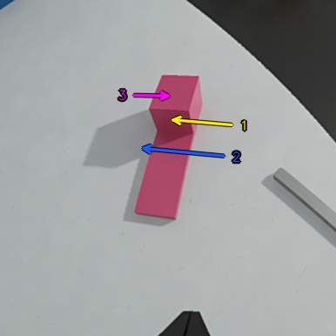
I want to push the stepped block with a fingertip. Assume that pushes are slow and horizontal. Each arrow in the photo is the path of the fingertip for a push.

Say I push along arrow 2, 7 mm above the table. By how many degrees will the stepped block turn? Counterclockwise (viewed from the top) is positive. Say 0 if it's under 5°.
-48
